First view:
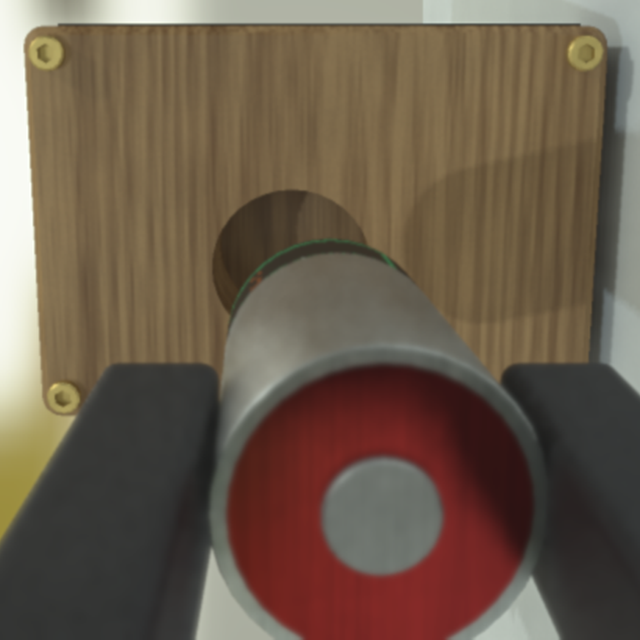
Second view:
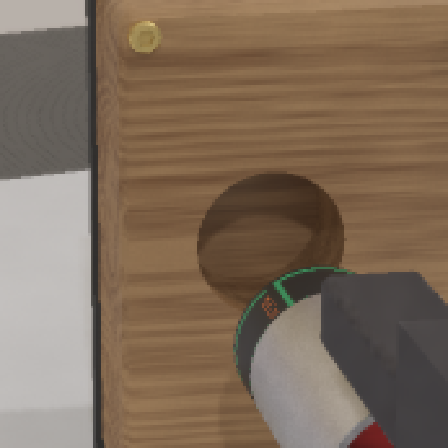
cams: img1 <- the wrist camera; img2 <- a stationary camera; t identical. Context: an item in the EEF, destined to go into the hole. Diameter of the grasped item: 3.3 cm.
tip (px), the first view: [328, 337]
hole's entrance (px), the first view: [291, 268]
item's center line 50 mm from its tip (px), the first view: [366, 465]
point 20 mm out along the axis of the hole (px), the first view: [291, 293]
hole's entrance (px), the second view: [271, 244]
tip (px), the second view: [312, 340]
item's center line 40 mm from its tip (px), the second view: [376, 430]
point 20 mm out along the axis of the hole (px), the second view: [293, 274]
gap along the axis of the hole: 42.2 mm
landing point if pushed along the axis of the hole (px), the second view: [264, 271]
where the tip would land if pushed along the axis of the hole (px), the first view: [321, 274]
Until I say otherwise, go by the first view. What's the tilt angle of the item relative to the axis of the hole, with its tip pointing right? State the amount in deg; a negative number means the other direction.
-3
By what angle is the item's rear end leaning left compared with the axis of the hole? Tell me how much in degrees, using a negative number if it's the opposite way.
-3
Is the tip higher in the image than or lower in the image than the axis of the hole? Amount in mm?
lower, 1.4 mm
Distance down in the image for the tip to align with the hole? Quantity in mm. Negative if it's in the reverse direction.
-1.4
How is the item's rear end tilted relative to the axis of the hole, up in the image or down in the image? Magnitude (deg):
up, 2 deg
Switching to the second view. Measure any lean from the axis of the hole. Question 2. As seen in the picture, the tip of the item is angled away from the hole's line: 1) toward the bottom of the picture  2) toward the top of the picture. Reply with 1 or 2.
2
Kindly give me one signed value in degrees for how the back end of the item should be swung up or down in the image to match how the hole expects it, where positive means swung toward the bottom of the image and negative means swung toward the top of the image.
-3°
